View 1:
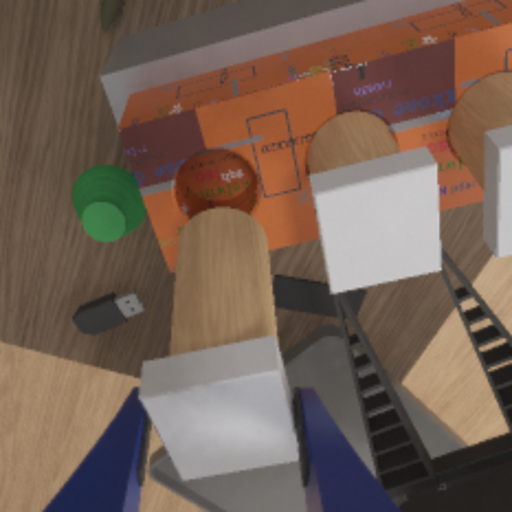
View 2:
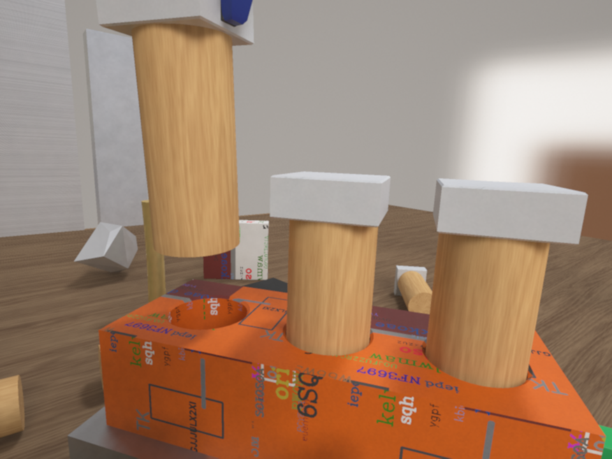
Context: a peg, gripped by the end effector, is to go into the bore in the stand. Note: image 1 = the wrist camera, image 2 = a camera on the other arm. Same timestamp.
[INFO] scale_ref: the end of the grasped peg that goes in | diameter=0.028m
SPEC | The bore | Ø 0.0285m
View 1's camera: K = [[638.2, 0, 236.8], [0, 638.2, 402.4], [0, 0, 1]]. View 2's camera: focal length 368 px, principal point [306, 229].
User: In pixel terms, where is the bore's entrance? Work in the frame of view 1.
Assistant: [216, 191]
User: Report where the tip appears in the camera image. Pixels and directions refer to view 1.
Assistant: [222, 248]
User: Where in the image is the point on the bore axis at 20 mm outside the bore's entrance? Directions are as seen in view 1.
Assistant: [215, 219]
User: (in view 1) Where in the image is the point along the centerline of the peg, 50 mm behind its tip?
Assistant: [224, 355]
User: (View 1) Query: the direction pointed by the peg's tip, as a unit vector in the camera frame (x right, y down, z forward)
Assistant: [-0.03, -0.72, 0.69]
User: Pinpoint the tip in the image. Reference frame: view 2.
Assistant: [198, 243]
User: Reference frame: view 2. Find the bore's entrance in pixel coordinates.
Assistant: [208, 310]
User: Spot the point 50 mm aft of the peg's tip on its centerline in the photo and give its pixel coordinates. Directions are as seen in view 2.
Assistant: [187, 86]
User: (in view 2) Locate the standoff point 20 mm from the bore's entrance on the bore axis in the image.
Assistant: [207, 258]
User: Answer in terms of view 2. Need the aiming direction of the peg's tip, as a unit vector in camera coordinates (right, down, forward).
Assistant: [-0.01, 0.96, 0.26]
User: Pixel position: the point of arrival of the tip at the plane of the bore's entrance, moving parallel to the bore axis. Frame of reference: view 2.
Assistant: [199, 318]
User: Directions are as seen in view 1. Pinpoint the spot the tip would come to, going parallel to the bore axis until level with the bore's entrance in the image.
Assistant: [222, 209]
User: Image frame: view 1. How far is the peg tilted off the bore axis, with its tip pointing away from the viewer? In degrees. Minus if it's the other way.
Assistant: -4
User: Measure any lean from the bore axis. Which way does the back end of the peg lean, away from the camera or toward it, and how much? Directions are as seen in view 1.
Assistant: Away from the camera, 4 degrees.
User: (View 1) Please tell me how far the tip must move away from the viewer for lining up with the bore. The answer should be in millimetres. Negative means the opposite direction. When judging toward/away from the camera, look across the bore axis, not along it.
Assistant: -6.2
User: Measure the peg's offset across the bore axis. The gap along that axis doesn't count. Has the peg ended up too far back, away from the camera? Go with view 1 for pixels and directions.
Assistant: Yes
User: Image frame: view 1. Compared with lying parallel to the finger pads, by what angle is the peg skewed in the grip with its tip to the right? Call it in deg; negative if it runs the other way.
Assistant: -1
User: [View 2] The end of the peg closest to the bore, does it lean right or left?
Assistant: It leans right.
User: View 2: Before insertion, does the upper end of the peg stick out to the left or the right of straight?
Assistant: left
